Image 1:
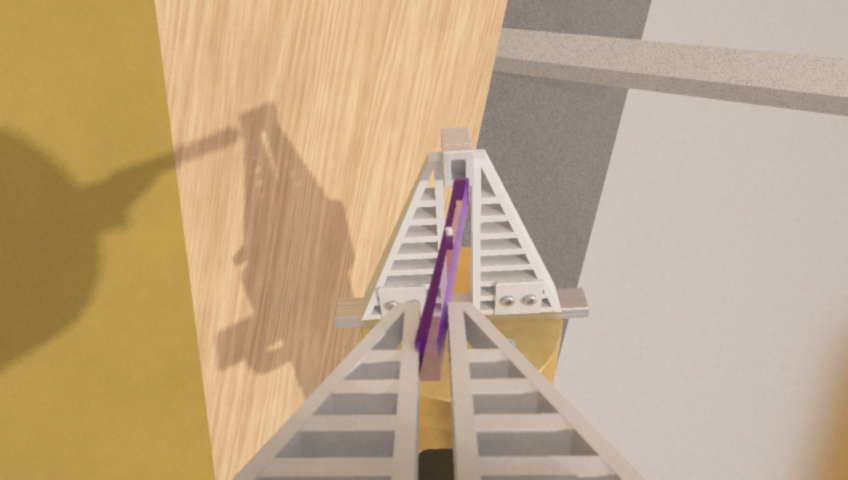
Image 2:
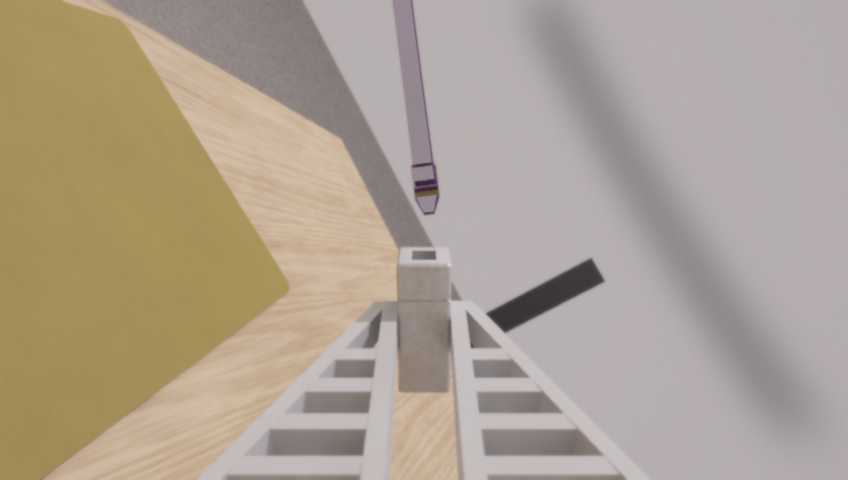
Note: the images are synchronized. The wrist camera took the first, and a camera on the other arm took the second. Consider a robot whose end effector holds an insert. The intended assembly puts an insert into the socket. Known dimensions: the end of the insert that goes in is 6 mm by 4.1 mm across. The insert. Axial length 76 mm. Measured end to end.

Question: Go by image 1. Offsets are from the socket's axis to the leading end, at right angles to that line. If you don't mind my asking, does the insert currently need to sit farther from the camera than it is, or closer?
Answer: closer

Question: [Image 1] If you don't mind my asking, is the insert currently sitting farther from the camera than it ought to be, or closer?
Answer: farther

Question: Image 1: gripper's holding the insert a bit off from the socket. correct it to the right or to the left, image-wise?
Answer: to the left

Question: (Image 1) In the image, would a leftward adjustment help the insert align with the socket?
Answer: Yes

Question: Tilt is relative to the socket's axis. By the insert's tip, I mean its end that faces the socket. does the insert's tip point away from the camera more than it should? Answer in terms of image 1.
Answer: yes

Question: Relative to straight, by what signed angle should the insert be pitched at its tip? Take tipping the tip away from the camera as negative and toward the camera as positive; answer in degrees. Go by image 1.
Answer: +2°

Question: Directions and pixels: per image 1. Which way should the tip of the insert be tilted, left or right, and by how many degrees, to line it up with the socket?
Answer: Left, 7 degrees

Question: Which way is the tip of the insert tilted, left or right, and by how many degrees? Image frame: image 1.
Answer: Right, 7 degrees

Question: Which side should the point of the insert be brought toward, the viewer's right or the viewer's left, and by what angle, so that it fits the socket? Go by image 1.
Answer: The viewer's left, 7°
